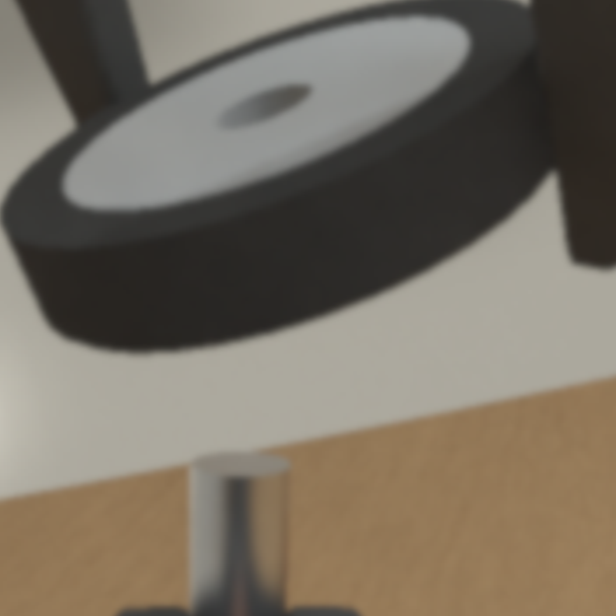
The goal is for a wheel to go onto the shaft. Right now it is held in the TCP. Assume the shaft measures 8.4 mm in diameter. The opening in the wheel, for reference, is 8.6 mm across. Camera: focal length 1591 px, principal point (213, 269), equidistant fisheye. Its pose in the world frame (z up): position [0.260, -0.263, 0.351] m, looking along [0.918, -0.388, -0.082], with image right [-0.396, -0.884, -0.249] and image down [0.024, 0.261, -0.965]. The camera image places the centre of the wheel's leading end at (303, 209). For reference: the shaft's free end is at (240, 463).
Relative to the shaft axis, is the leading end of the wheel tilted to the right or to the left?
Right
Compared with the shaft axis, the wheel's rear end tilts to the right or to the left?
Left
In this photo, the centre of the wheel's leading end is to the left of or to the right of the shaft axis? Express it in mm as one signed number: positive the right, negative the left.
+4.8
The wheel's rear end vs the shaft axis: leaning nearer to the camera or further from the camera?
Nearer
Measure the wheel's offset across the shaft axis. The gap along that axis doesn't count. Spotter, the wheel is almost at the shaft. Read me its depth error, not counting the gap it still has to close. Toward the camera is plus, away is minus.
-2.6 mm
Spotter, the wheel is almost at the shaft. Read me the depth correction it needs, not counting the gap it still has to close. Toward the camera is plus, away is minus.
+2.6 mm
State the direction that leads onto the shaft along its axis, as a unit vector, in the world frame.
[0.15, 0.22, -0.96]
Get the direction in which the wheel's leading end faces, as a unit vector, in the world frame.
[0.20, -0.23, -0.95]
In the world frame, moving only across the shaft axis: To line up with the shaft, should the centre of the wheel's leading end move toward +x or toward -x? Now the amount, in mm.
-x, 0.2 mm
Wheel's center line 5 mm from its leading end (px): (282, 156)
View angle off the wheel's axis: 70 degrees
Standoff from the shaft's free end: 21.2 mm
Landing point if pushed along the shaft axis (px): (297, 457)
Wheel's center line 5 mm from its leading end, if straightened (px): (304, 149)
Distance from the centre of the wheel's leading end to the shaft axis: 5.4 mm
